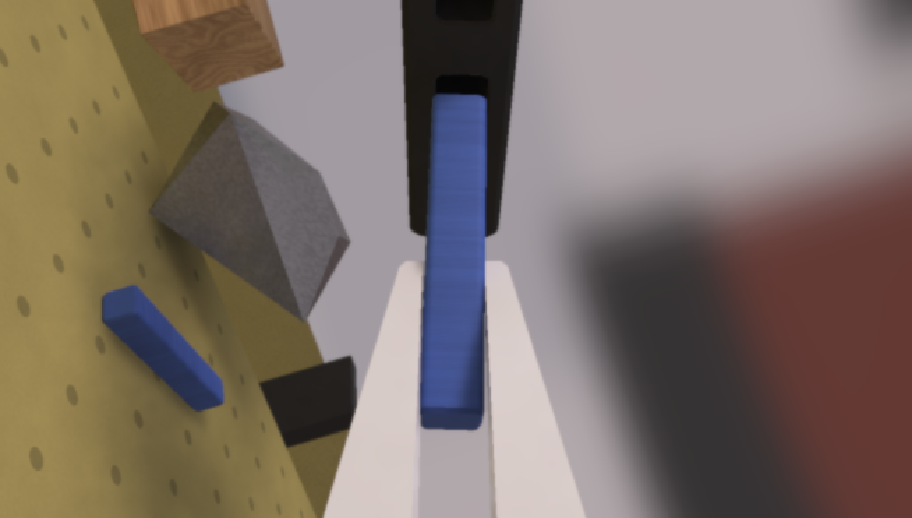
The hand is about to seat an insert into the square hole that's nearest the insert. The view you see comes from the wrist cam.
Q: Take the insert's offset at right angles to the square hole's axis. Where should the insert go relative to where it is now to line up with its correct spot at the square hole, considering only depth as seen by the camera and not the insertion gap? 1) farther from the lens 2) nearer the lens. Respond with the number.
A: 1
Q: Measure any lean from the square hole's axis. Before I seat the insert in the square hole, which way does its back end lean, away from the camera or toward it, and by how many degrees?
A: Away from the camera, by 8 degrees.
